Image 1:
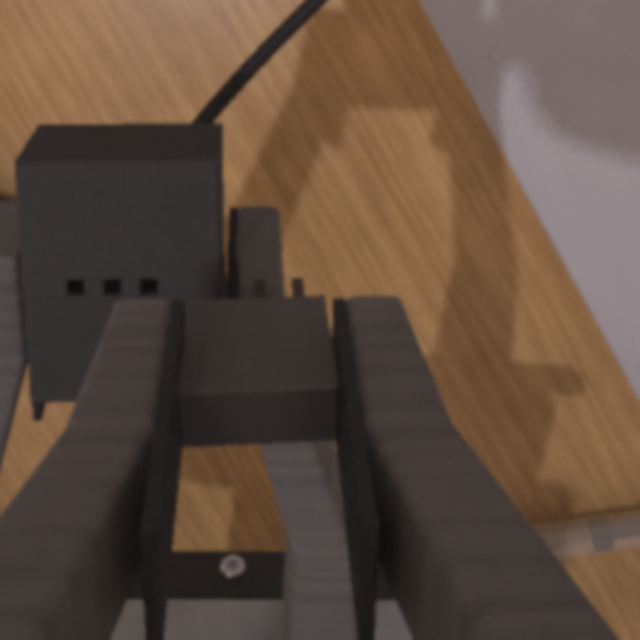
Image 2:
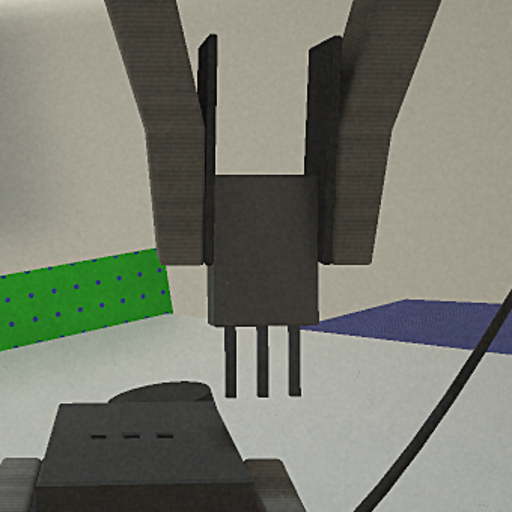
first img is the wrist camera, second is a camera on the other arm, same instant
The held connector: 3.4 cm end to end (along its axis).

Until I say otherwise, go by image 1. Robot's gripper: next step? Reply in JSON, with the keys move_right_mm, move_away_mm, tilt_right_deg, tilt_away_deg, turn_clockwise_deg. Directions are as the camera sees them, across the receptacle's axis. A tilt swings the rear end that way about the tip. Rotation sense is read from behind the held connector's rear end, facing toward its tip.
{"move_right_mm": -19.9, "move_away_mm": 5.9, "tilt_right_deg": 1, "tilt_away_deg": 6, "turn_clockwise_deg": 2}
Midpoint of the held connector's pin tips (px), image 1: [259, 285]
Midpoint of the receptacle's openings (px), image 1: [112, 288]
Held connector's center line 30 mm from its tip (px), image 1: [259, 396]
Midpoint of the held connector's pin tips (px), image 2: [262, 396]
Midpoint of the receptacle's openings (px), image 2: [132, 435]
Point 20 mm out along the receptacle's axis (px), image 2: [131, 305]
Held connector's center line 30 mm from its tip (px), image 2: [260, 205]
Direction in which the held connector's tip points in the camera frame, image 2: [0.01, 1.00, 0.01]
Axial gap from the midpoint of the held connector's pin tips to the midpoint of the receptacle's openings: 4.9 mm
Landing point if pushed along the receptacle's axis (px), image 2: [262, 427]
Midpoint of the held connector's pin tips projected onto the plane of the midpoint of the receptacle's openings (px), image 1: [259, 267]

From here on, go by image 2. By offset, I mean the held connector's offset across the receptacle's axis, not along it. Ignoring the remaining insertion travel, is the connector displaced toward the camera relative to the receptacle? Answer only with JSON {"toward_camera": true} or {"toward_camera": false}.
{"toward_camera": false}
